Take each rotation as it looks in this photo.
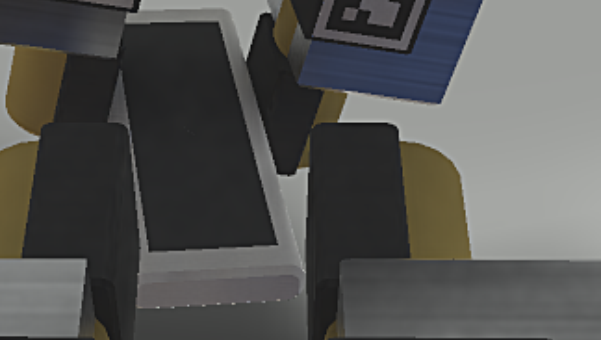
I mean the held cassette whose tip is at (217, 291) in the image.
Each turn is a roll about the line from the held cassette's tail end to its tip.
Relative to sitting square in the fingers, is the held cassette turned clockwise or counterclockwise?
Counterclockwise
